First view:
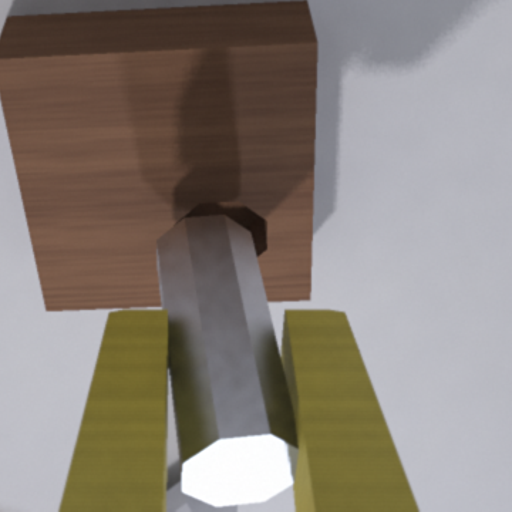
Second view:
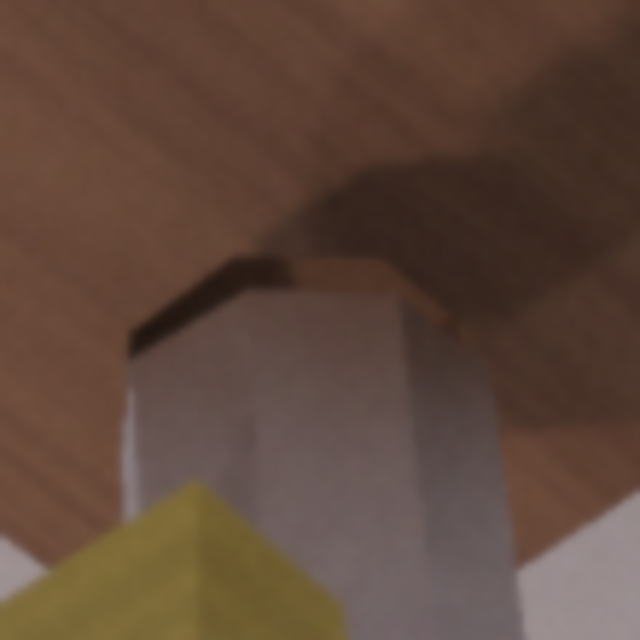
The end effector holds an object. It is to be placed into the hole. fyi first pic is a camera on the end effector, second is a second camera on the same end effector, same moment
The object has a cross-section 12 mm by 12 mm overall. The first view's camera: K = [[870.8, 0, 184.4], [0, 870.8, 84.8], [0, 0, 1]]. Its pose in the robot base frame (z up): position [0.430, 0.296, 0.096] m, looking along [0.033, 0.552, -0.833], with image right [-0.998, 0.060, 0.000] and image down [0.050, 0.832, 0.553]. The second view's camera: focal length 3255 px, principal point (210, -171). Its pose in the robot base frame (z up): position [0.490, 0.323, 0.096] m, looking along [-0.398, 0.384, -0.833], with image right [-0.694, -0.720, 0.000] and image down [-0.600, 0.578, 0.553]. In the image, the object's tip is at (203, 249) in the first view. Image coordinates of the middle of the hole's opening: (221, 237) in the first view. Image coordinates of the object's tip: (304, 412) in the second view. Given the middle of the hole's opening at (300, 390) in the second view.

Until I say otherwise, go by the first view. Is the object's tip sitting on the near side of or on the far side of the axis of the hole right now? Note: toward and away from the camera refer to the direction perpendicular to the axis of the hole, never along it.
near side

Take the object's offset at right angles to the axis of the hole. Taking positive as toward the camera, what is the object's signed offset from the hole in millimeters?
+2.2 mm

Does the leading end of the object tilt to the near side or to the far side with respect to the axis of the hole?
near side

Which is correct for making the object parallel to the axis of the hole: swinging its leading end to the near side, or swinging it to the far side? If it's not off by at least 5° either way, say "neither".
neither
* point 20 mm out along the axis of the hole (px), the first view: (227, 359)
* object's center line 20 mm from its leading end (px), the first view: (227, 384)
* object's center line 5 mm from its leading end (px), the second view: (313, 532)
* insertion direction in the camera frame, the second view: [0.00, -0.55, 0.83]
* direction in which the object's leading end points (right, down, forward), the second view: [-0.04, -0.65, 0.76]
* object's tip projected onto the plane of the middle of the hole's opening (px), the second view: (301, 322)
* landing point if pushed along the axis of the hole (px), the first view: (202, 225)
